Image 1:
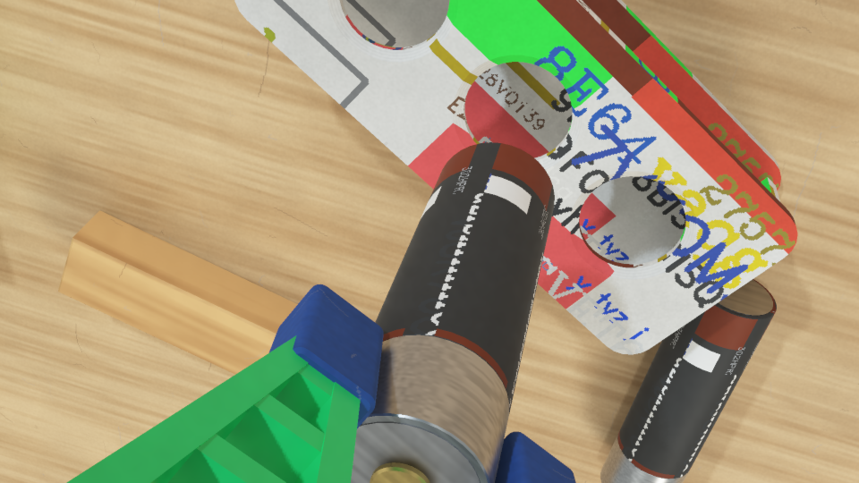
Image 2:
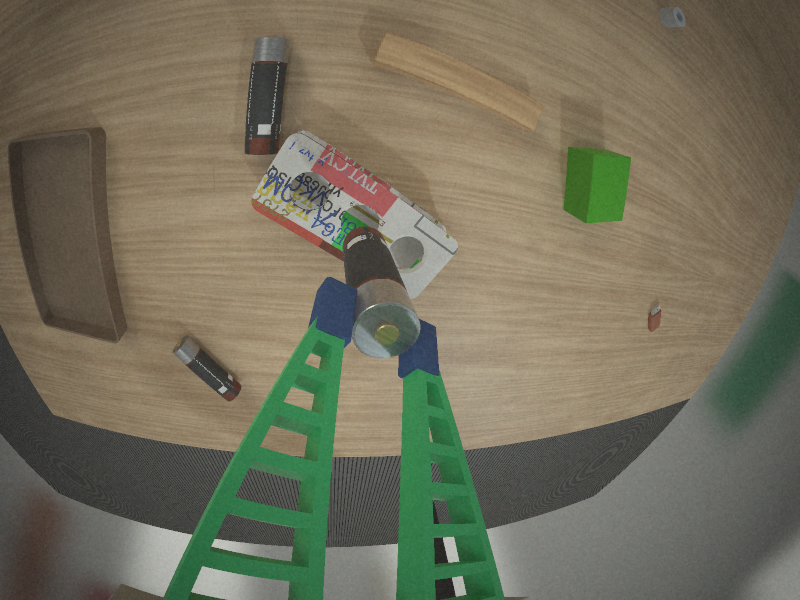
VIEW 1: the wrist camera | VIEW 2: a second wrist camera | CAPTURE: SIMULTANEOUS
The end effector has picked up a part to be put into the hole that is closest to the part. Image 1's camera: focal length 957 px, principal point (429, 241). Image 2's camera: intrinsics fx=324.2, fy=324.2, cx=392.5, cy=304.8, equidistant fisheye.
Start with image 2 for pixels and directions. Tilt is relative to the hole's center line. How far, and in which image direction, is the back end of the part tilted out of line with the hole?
2° to the right

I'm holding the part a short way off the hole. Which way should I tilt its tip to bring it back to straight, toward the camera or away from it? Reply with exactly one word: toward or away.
toward
